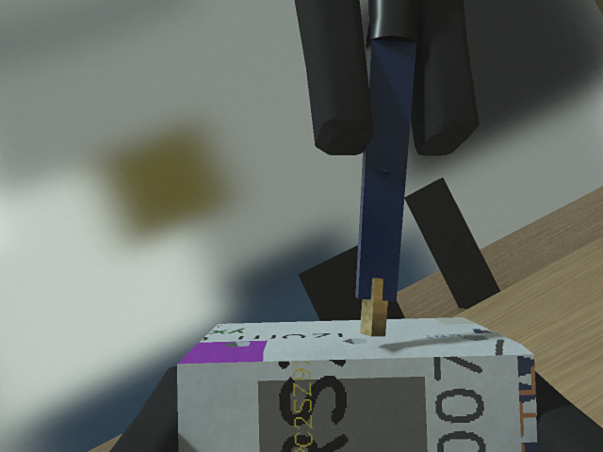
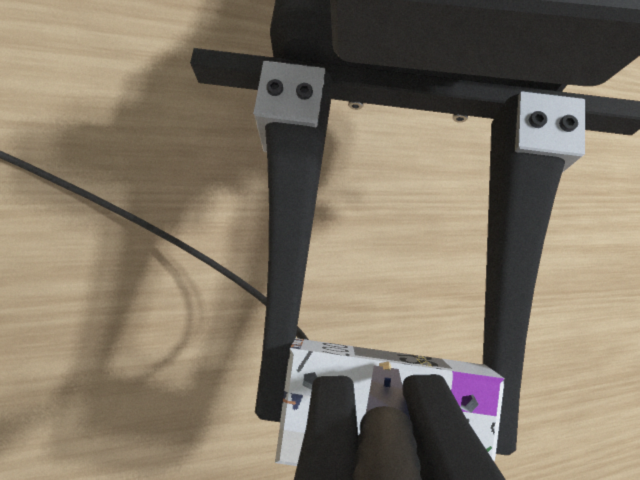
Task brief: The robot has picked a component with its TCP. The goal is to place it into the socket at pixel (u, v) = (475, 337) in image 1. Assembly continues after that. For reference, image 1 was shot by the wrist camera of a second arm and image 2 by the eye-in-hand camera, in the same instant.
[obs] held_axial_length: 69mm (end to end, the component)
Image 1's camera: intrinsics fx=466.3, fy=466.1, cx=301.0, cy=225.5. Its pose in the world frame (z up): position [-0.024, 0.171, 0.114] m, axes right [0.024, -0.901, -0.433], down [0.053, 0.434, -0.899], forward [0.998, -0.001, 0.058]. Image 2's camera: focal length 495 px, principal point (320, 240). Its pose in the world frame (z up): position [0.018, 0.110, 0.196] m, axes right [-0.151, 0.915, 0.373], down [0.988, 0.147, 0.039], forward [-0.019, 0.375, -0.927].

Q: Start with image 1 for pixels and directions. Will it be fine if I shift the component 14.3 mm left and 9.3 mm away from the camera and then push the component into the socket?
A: No. That move goes the wrong way. Tilt the component's rear end 5° left, pivoting on its tip. Shift the component 14.3 mm right and 9.3 mm away from the camera. Then slide it straight in.
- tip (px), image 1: (373, 334)
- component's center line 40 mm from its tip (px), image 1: (391, 54)
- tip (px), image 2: (385, 368)
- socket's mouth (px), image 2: (310, 380)
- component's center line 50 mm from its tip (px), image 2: (386, 452)
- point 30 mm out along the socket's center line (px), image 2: (301, 424)
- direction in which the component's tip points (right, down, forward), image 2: [0.13, 0.05, 0.99]
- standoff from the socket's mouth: 2.0 mm
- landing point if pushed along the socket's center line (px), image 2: (384, 366)
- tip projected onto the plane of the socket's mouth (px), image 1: (373, 348)

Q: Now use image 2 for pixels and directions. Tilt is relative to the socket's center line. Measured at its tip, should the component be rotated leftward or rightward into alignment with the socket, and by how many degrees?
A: Leftward, 6°

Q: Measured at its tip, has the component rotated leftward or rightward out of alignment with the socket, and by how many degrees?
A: Rightward, 6°

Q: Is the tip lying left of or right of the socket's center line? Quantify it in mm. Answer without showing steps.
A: right, 16.8 mm
